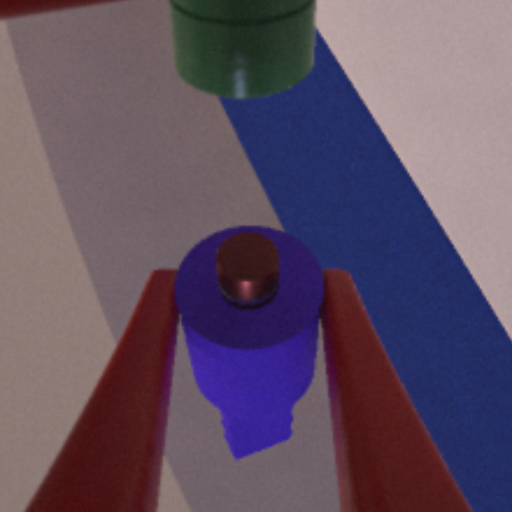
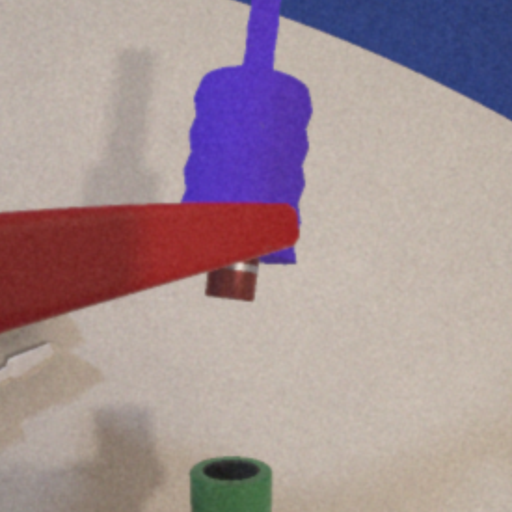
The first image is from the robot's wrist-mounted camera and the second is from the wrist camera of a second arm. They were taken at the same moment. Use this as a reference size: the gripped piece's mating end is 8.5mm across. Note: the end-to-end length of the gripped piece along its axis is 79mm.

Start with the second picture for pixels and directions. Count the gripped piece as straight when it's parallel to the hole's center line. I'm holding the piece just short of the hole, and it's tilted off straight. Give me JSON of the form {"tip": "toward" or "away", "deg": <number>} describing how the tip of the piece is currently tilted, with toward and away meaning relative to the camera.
{"tip": "toward", "deg": 4.3}
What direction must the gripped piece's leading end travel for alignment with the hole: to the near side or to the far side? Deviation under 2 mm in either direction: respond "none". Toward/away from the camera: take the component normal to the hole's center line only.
none
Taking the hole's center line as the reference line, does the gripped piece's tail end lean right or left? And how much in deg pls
7.6° right
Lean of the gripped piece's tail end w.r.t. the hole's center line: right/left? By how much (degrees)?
7.6° right
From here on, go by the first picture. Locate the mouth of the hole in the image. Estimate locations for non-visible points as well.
[243, 61]
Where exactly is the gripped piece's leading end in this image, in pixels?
[247, 255]
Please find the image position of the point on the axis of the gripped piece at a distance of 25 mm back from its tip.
[252, 339]
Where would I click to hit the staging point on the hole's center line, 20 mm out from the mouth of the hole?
[246, 198]
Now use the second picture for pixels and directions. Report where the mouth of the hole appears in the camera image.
[231, 469]
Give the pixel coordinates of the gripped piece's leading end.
[229, 299]
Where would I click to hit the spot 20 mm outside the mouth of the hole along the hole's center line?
[230, 360]
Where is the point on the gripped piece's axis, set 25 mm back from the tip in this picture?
[247, 155]
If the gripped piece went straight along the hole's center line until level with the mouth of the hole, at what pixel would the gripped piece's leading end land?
[230, 470]
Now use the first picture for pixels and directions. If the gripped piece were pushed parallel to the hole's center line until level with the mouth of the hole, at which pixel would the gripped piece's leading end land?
[242, 61]
